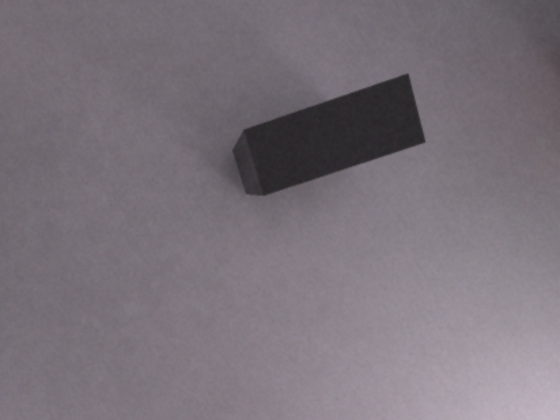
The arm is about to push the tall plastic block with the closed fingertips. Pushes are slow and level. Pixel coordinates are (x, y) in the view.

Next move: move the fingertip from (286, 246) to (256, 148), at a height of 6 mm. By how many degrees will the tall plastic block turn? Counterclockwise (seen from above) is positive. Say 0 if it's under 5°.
-41
